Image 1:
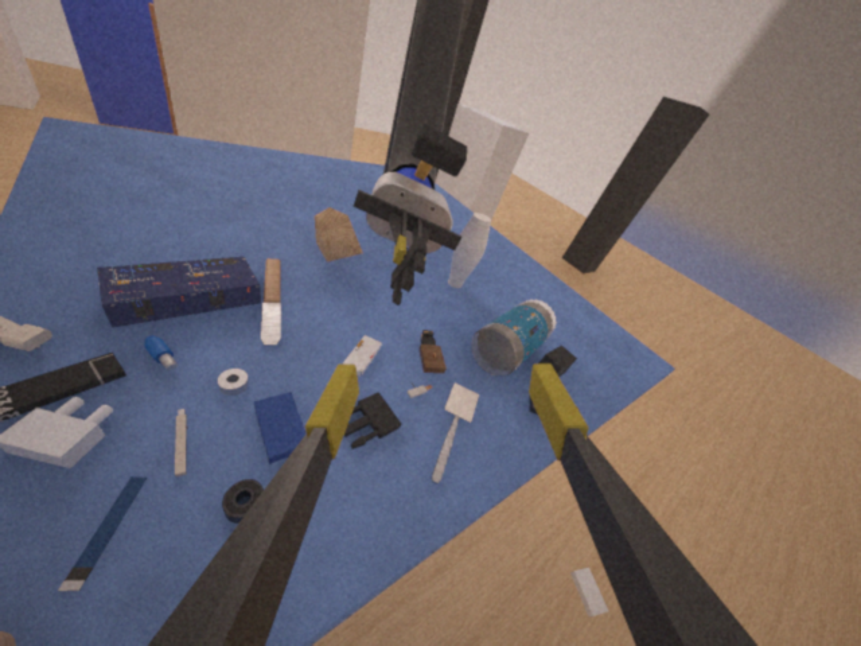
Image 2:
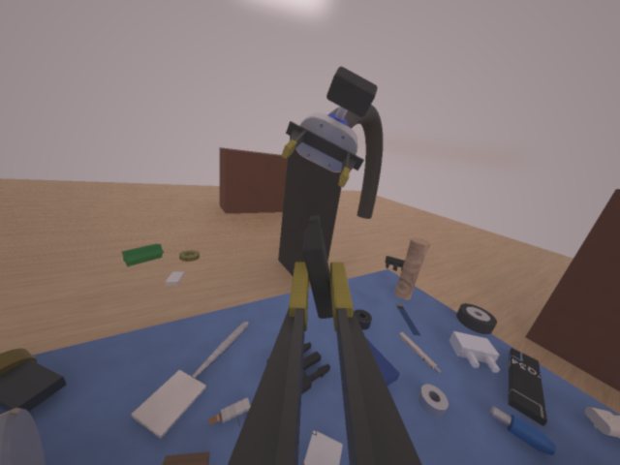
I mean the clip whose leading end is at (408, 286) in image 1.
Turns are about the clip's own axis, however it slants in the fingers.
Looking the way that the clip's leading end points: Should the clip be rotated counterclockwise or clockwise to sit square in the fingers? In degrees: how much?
clockwise, 10°
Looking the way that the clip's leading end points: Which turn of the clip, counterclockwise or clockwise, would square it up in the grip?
clockwise
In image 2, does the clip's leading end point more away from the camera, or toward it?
away
